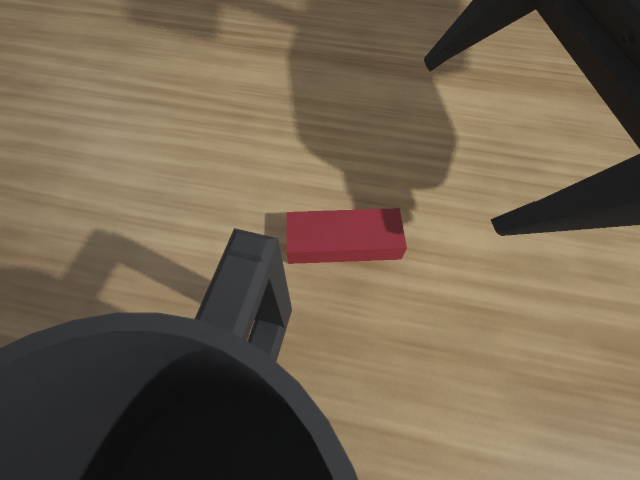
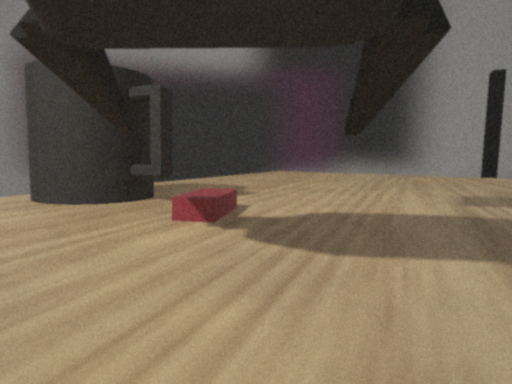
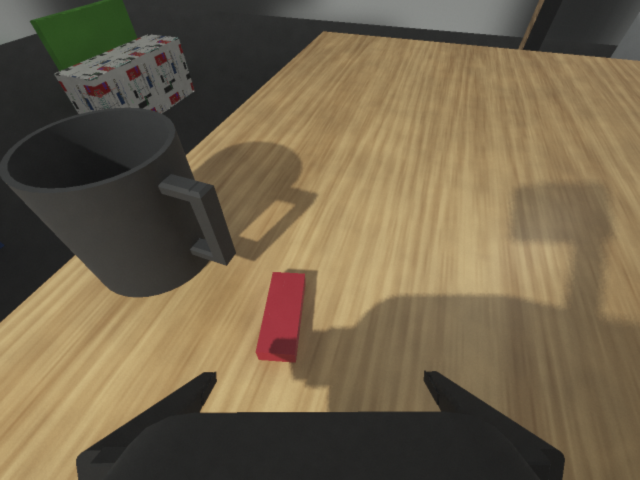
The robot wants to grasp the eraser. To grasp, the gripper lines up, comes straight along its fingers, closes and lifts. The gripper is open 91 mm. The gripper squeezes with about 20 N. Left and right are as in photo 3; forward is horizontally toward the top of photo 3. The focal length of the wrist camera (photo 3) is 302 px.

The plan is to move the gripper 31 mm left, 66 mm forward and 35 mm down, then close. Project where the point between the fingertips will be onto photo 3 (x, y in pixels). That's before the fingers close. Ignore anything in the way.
(274, 290)

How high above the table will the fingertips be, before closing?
10 mm

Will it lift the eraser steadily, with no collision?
Yes.

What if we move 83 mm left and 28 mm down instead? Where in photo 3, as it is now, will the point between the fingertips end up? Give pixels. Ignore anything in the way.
(157, 393)

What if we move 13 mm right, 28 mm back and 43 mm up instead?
(369, 433)

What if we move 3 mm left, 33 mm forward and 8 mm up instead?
(315, 300)

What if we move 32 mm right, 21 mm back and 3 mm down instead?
(400, 431)

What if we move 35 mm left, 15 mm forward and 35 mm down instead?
(257, 368)

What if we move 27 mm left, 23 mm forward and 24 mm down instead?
(271, 347)

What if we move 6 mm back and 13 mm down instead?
(319, 399)
